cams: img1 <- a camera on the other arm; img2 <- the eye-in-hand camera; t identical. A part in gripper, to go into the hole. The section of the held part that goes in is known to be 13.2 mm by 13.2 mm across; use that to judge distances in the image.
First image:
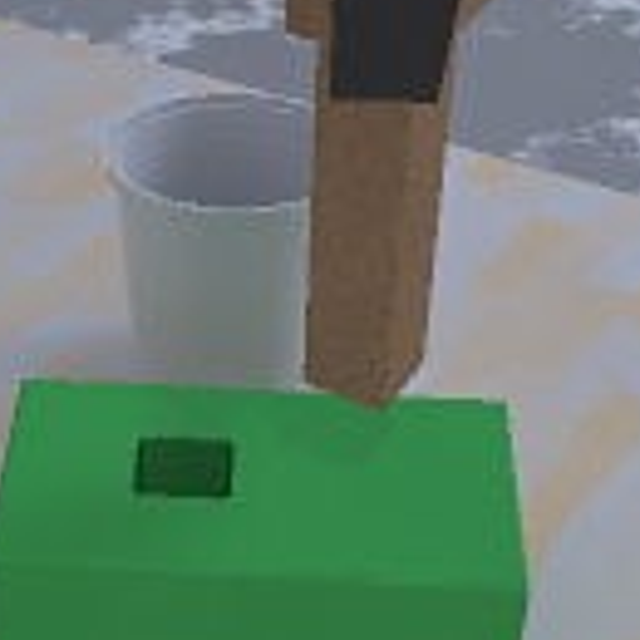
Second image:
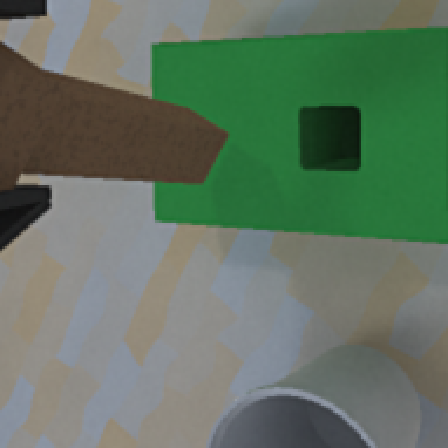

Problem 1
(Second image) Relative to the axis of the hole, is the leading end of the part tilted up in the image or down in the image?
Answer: down

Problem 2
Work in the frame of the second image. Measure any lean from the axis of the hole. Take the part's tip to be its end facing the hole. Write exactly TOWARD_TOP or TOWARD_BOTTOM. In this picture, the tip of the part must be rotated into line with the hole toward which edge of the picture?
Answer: TOWARD_TOP

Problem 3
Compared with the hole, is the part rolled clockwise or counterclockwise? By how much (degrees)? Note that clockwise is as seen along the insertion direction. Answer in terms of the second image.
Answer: 28.1° clockwise

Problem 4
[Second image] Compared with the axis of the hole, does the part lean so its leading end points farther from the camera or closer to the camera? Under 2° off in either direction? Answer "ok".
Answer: farther

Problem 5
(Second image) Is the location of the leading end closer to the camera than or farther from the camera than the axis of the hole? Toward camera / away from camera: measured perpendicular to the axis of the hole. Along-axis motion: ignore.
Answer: farther

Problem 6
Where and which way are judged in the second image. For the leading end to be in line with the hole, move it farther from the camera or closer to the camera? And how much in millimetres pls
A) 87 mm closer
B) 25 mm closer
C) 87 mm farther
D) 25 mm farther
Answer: B
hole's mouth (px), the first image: (183, 465)
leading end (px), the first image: (363, 372)
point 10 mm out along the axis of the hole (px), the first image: (185, 411)
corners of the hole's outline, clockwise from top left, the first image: (137, 434), (235, 439), (230, 498), (129, 492)
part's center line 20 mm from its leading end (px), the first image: (371, 262)
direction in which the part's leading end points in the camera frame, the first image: [0.09, 0.67, 0.73]
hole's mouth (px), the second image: (329, 138)
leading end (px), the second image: (194, 145)
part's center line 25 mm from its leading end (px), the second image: (129, 134)
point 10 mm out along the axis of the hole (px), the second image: (313, 141)
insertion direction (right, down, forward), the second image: [0.42, -0.03, 0.91]
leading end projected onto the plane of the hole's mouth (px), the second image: (232, 140)
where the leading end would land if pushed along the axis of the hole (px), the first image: (353, 471)
